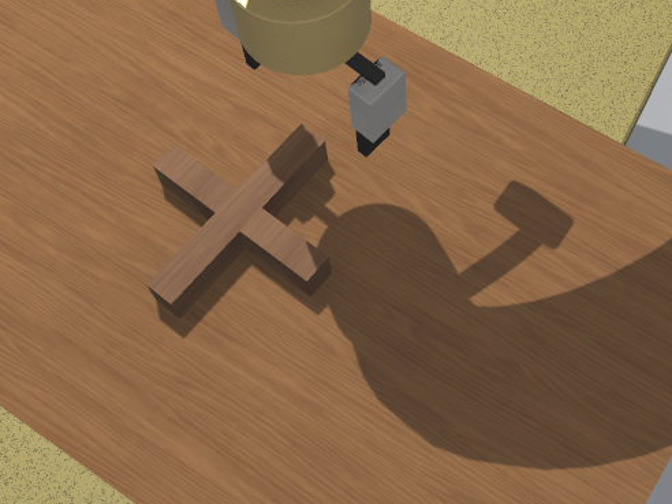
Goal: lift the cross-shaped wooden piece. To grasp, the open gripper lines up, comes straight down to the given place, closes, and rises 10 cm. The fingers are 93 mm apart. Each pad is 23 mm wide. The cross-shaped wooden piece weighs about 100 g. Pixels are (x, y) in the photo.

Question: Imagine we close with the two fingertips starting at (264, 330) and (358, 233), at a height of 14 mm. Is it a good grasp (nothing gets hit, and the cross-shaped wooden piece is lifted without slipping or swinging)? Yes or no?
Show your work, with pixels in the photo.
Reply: Way in: clear.
The fingers overlap it by 13 mm from their tips.
Width at the pads: 21 mm
Once gripped, the pads press on it head-on.
Weight: about 100 g
Center of mass: (241, 219), 66 mm horizontally from the middle of where it's gripped
The pads can hold that.
Answer: Yes
